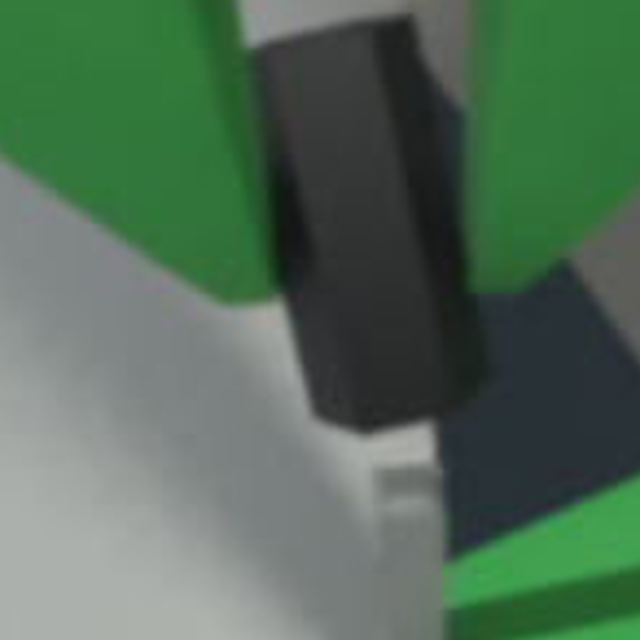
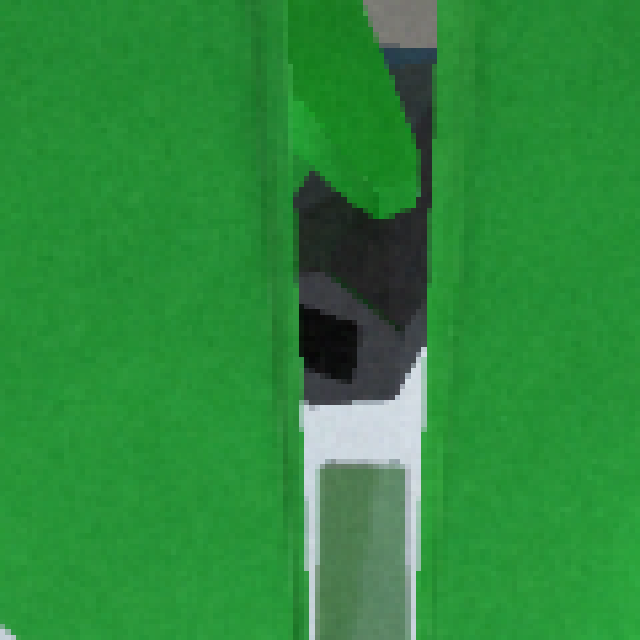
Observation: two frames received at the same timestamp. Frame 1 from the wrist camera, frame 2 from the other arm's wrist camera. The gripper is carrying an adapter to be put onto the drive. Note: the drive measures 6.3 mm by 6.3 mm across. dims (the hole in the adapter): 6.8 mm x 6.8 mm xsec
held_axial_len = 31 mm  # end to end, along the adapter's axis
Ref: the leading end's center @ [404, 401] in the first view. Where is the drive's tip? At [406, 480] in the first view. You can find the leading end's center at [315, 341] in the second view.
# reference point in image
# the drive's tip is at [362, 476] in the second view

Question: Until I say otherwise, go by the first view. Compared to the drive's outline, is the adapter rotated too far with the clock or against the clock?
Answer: against
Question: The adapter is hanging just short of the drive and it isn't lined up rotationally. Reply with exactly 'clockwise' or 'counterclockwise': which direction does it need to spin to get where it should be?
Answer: clockwise
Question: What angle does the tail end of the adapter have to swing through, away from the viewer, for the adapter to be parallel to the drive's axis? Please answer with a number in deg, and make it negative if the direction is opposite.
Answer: -21
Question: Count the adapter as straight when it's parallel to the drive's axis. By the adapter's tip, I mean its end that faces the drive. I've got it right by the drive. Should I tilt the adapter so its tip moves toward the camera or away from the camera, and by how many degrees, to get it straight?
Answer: Tip away from the camera, 21°
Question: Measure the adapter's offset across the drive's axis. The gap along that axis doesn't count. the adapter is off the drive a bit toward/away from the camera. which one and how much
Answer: toward, 3.5 mm
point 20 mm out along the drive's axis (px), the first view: [398, 301]
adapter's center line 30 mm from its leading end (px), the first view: [319, 45]
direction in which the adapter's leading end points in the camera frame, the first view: [0.22, 0.89, 0.40]
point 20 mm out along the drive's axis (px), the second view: [362, 264]
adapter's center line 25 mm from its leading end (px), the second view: [428, 161]
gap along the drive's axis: 12.3 mm
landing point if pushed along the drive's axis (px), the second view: [313, 476]
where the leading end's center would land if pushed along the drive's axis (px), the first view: [408, 507]
